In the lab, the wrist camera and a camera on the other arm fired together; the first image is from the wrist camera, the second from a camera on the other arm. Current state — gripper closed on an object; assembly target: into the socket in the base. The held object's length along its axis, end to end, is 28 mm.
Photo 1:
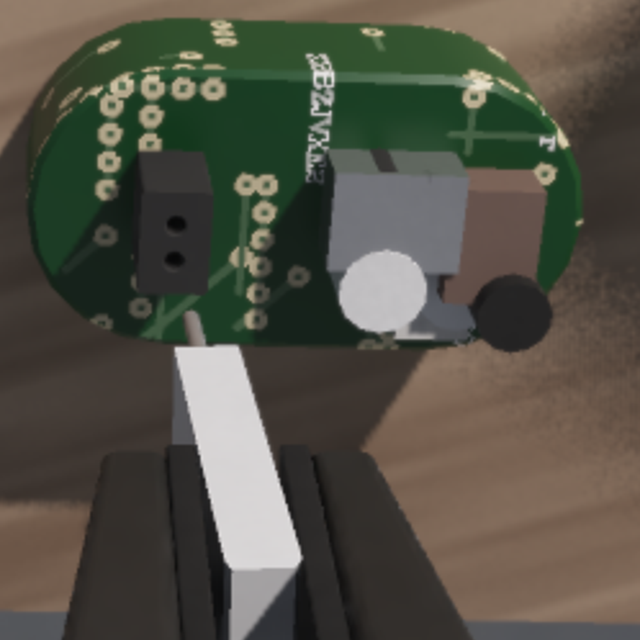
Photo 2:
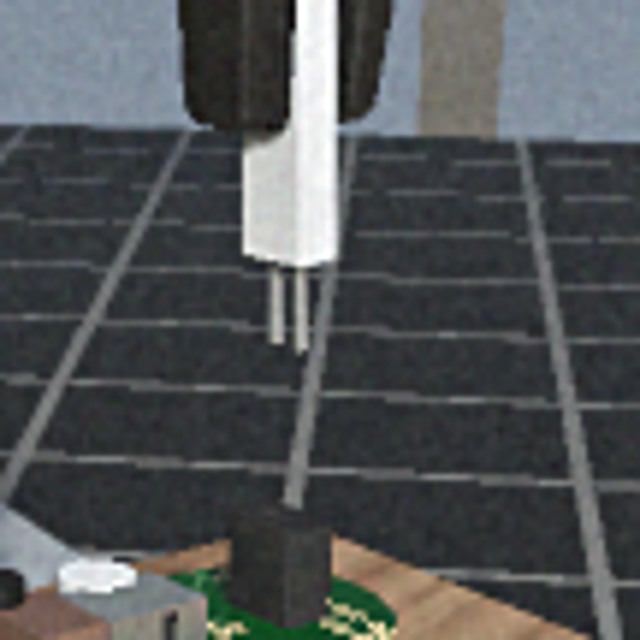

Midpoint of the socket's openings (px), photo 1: (175, 244)
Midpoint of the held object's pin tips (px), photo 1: (190, 337)
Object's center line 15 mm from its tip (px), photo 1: (224, 470)
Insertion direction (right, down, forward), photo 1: [-0.02, -0.36, 0.93]
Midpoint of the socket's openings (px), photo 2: (281, 517)
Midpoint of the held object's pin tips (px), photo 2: (288, 346)
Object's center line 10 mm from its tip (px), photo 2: (287, 216)
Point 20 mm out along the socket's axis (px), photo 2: (292, 264)
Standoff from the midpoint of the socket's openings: 13.7 mm
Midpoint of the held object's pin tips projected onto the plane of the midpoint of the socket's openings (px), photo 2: (281, 517)
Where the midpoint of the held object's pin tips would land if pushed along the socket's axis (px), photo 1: (175, 245)

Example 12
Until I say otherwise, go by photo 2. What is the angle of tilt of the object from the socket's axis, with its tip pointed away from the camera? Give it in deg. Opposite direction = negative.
1

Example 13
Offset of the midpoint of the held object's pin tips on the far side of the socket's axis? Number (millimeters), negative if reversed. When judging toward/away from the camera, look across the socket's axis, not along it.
0.1

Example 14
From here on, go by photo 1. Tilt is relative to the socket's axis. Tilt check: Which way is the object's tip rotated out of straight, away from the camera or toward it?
The tip is rotated 2° toward the camera.

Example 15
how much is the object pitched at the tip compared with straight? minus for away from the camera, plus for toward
+2°
